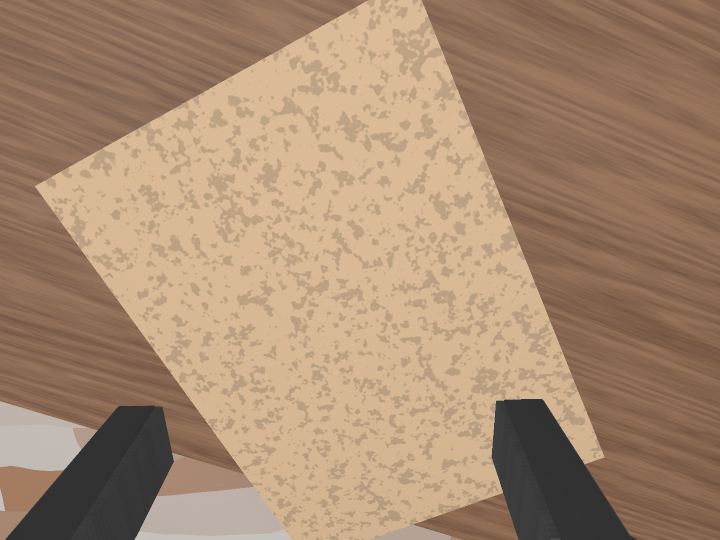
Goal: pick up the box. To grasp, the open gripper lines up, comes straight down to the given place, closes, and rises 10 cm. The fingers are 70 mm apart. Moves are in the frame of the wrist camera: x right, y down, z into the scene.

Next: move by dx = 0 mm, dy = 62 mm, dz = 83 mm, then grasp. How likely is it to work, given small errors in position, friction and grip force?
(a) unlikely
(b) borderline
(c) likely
a

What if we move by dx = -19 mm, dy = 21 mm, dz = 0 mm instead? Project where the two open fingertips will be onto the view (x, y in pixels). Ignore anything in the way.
[83, 532] and [406, 528]
